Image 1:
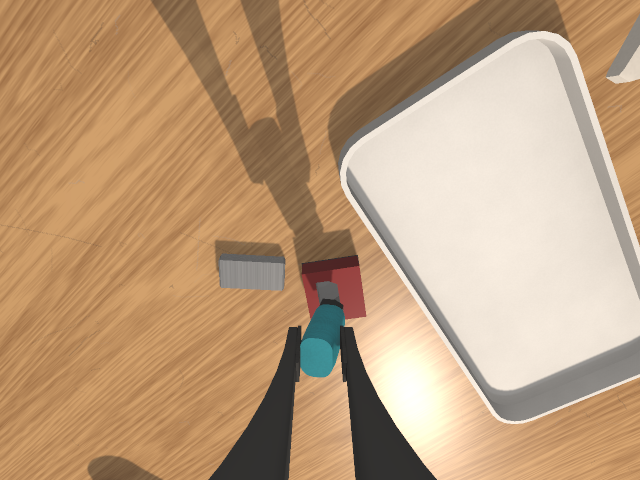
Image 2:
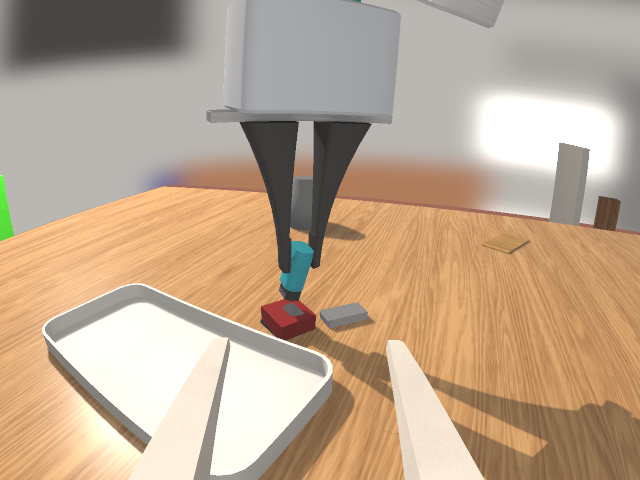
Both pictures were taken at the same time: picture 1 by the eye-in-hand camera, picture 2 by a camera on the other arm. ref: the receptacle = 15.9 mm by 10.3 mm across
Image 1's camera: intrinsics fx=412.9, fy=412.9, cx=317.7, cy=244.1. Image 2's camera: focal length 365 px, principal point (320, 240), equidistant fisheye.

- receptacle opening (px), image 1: (328, 295)
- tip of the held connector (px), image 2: (287, 294)
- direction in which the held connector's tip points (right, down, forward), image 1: [0.20, -0.28, 0.94]
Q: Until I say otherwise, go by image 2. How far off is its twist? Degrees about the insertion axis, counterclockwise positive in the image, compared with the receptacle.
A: -9
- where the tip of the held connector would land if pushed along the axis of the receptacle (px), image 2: (287, 307)
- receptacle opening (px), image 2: (292, 309)
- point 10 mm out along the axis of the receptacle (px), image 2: (292, 298)
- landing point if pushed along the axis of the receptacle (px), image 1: (332, 303)
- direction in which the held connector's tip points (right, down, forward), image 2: [-0.28, 0.88, 0.38]
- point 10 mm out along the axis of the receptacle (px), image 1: (329, 305)
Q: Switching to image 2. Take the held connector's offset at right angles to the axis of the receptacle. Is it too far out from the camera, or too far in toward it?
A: Too far out from the camera, 3.1 mm.
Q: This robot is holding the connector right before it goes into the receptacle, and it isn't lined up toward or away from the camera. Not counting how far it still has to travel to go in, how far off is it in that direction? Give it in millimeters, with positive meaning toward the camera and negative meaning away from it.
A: -3.1 mm
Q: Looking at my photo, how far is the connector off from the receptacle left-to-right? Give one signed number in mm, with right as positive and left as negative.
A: -3.5 mm
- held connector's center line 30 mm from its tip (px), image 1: (320, 346)
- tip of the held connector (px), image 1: (333, 314)
